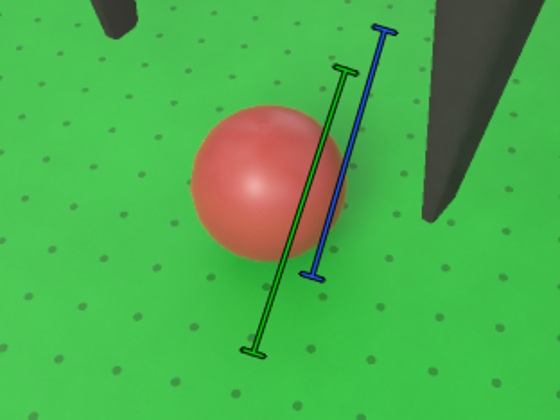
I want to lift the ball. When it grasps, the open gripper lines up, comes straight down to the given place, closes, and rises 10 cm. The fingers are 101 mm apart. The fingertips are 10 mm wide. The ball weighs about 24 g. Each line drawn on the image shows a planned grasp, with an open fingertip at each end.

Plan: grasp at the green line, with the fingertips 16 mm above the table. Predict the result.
It's held firmly, and lifts cleanly.
